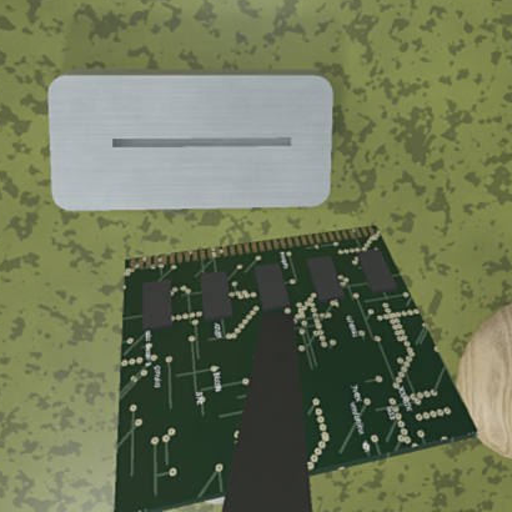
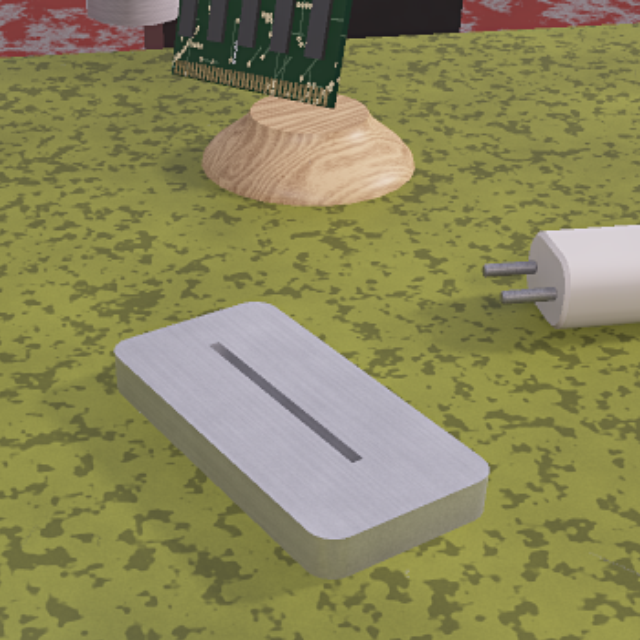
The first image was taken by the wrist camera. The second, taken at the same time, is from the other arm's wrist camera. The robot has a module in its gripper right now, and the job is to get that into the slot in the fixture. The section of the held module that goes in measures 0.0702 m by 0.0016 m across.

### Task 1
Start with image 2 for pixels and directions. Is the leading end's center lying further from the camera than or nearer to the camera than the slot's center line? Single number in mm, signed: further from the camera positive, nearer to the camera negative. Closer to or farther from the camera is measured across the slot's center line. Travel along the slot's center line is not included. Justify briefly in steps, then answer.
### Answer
Image 2: leading end at (246, 90), slot at (280, 398)
Image 1: leading end at (256, 243), slot at (203, 142)
Let g be the gap along the axis, d the offset away from image 2's camera, and s the offset to the right in image 2
s ≈ -9.5 mm
In image 2 it looks 76.8 mm out along the axis: 0.84 g + 0.54 d + 0.01 s = 76.8
In image 1 it looks 21.2 mm across the axis (right is positive): 0.94 d - 0.33 s = 21.2
Solving: g = 79.2 mm, d = 19.2 mm
Answer: 19.2
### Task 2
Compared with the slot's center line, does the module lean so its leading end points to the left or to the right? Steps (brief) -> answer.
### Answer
Leading end at (246, 90)
10 mm back along its center line: (252, 47)
If it were straight, that would be at (246, 49)
The difference has a component of 5.8 px to the right
At about 4.04 px/mm, that's 5.8 / 4.04 = 1.4 mm
Its back end leans asin(1.4 / 10) = 8° that way, so its leading end points to the left
Answer: left
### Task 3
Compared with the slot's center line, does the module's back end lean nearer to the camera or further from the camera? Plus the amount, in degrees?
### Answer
17 degrees further
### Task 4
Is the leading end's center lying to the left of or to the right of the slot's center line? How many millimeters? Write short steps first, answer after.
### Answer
Leading end at (246, 90), slot at (280, 398)
Gap along the axis ≈ 78.9 mm
Pushed straight in, it lands at (247, 362)
Its miss has a component of 33.2 px to the left
Scale that way ≈ 3.48 px/mm
Offset = 33.2 / 3.48 = 9.5 mm
Answer: 9.5 mm left
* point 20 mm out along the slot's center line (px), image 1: (198, 159)
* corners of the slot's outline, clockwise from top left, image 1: (112, 138), (291, 137), (291, 146), (112, 147)
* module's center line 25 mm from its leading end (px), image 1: (274, 318)
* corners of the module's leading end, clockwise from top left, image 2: (173, 74), (178, 75), (331, 108), (325, 107)
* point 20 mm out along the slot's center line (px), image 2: (281, 335)
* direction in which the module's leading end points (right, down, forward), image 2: [-0.15, 0.91, 0.38]
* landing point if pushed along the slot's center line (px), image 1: (255, 148)
